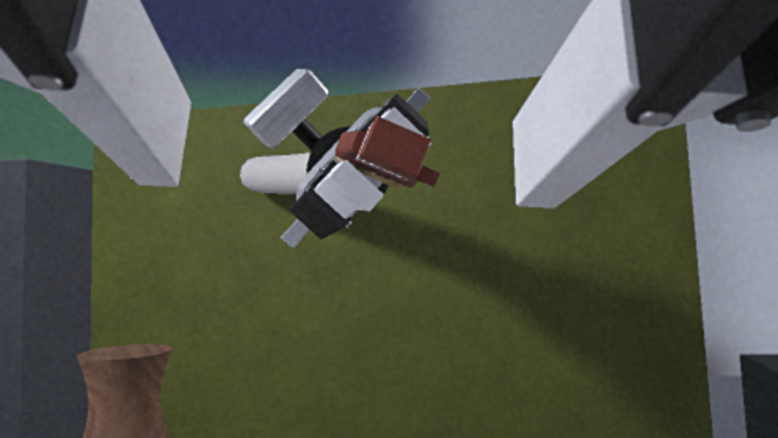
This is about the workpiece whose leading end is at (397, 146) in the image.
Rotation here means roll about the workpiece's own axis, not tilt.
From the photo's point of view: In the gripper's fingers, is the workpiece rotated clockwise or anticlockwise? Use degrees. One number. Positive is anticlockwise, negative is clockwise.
19.8

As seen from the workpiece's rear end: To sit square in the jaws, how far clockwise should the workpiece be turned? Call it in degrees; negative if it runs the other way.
-19.8

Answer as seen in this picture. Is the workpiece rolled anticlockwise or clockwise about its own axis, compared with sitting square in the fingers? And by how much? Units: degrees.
Anticlockwise, 19.8°
